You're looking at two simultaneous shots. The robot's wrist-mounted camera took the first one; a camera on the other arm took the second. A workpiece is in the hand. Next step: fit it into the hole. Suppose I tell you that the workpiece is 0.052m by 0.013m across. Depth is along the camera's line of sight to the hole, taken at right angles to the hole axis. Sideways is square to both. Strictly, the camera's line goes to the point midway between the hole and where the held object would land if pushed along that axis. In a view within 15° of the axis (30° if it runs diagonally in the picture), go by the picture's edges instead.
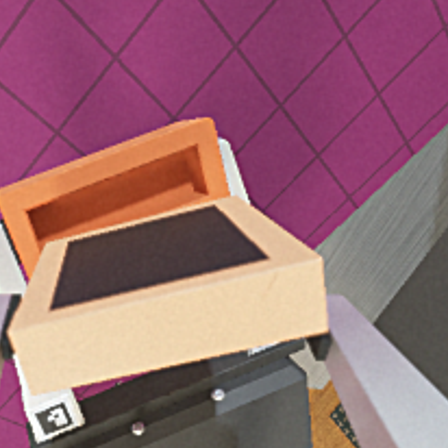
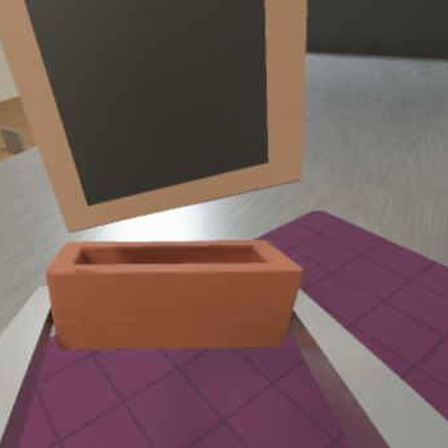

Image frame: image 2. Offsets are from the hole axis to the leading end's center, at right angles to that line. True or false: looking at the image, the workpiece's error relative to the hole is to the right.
True
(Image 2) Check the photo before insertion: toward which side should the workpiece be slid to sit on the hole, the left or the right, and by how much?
The left, 0.9 mm
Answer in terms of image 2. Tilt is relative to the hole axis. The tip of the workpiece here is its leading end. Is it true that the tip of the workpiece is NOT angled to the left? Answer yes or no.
yes
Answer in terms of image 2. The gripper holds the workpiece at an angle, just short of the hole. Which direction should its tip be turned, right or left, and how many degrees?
Left, 13 degrees
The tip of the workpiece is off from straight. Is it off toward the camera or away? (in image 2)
away
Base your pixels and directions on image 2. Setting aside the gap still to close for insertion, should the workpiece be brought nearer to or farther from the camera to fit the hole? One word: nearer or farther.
farther
